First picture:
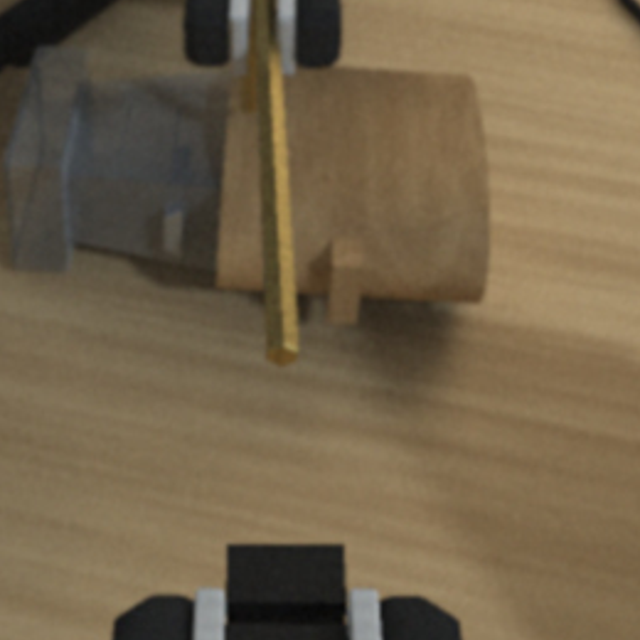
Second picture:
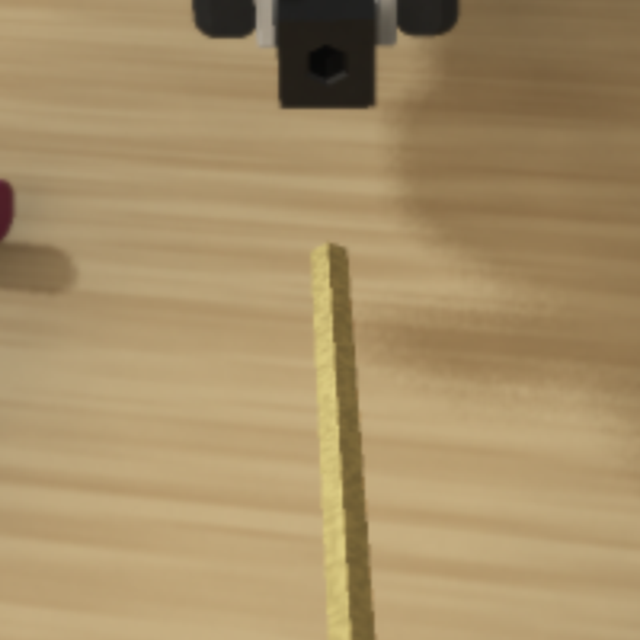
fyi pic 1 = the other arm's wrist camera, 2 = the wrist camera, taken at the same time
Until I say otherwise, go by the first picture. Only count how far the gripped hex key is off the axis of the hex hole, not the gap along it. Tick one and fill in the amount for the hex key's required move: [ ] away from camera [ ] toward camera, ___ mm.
Toward camera, 1.7 mm
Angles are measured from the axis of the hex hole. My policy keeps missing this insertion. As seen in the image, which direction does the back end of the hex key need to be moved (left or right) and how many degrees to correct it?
Right, 1.7 degrees
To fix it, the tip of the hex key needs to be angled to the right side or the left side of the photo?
It needs to be angled to the left side.
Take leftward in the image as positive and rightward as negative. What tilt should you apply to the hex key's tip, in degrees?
1.7°
